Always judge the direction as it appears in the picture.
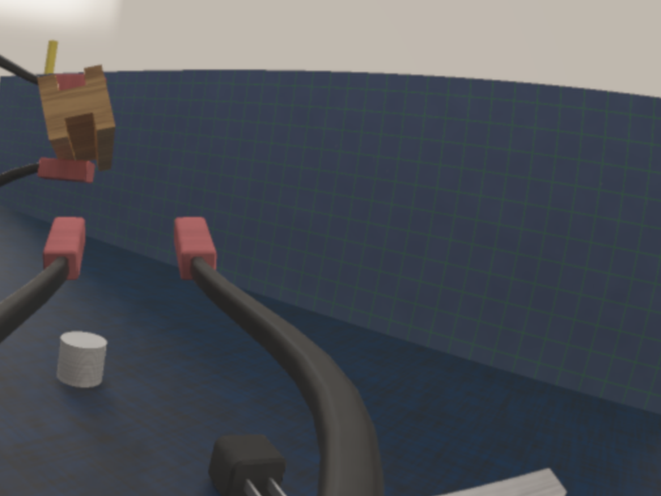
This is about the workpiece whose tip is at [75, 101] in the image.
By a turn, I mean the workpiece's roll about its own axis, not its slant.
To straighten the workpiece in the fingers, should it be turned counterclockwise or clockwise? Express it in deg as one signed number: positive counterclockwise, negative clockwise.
-20
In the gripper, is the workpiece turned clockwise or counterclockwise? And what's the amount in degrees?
20 deg counterclockwise
